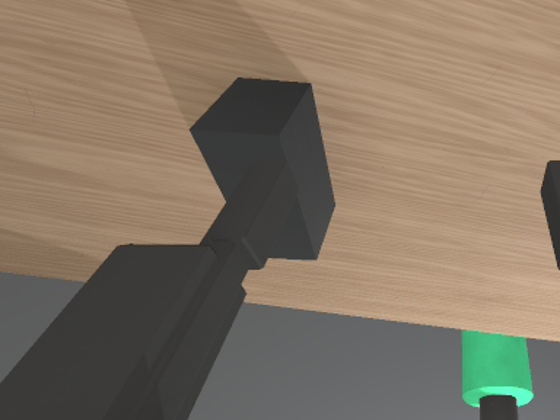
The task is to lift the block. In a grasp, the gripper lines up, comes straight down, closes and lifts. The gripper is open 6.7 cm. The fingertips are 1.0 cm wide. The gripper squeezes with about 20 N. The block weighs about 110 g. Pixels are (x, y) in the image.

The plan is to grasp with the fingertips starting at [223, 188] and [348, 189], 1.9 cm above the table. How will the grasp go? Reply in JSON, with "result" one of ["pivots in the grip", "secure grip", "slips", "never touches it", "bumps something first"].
{"result": "secure grip"}
